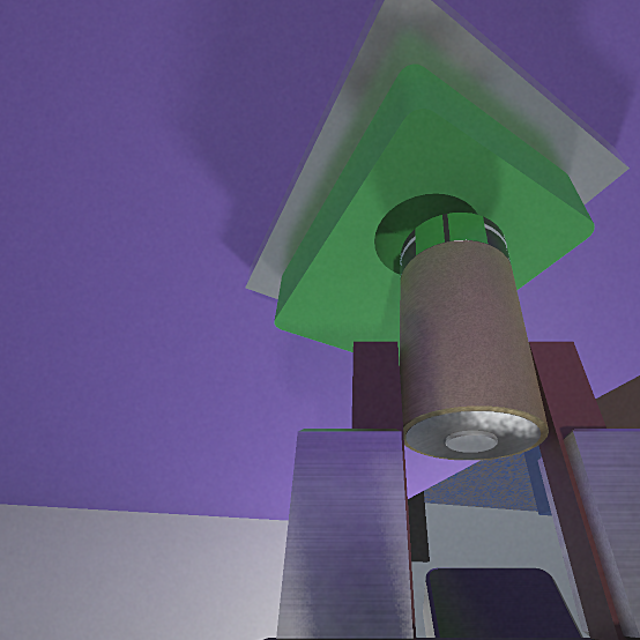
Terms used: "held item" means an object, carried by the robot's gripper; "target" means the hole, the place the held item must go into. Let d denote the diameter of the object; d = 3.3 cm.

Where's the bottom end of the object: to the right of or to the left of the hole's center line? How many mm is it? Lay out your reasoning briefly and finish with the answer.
Leading end at (451, 255), hole at (427, 240)
Gap along the axis ≈ 7.0 mm
Pushed straight in, it lands at (449, 240)
Its miss has a component of 21.6 px right
Scale that way ≈ 3.11 px/mm
Offset = 21.6 / 3.11 = 6.9 mm
=> Right, 6.9 mm

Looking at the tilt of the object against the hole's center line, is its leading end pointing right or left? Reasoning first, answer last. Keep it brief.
Leading end at (451, 255)
50 mm back along its center line: (466, 395)
If it were straight, that would be at (478, 396)
The difference has a component of 12.1 px left
At about 4.2 px/mm, that's 12.1 / 4.2 = 2.9 mm
Its rear end leans asin(2.9 / 50) = 3° that way, so its leading end points right
=> Right
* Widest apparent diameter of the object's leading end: 107 px
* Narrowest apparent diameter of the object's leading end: 77 px
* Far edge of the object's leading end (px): (456, 289)
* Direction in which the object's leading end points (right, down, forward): [0.06, -0.82, 0.57]
